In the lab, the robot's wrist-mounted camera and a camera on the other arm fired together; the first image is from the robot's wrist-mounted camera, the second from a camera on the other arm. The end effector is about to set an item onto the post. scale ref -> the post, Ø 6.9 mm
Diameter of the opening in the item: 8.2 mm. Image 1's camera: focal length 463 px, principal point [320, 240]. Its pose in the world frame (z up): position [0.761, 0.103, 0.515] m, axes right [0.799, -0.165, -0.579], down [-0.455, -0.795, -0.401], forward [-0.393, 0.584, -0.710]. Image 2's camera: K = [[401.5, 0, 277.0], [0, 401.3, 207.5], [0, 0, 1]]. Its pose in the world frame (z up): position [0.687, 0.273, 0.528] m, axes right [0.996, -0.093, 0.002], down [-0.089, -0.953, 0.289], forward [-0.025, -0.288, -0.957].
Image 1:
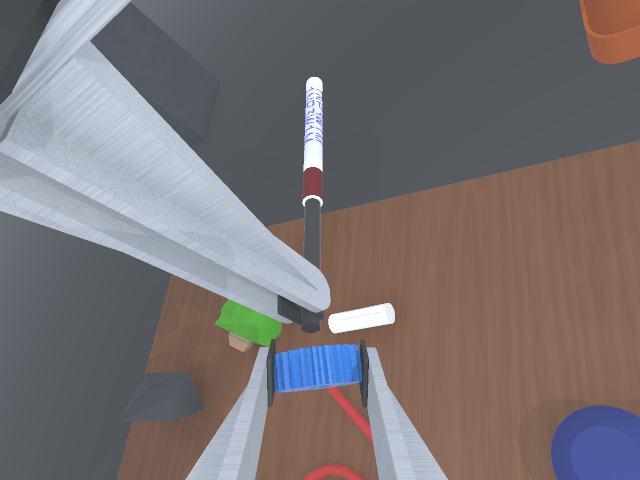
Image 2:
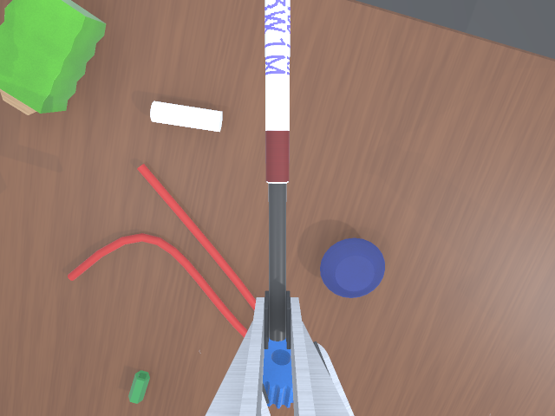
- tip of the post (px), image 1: [310, 328]
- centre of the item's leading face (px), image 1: [315, 351]
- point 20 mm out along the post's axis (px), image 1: [309, 381]
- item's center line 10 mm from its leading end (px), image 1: [319, 381]
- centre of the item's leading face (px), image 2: [281, 357]
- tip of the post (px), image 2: [277, 337]
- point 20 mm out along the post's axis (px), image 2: [277, 383]
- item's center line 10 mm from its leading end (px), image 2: [278, 373]
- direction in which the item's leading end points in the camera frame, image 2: [0.11, -0.88, -0.47]
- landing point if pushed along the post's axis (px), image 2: [281, 336]
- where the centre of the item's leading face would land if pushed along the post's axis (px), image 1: [315, 328]
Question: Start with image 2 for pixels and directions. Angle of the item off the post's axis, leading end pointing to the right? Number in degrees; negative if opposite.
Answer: 6
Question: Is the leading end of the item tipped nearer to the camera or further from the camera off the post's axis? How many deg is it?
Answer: nearer, 20°
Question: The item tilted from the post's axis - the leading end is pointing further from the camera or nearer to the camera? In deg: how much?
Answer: nearer, 20°
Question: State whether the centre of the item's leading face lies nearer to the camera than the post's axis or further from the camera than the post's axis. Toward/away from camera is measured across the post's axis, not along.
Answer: further
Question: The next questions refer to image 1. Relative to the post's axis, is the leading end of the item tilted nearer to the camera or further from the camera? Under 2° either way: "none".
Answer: nearer
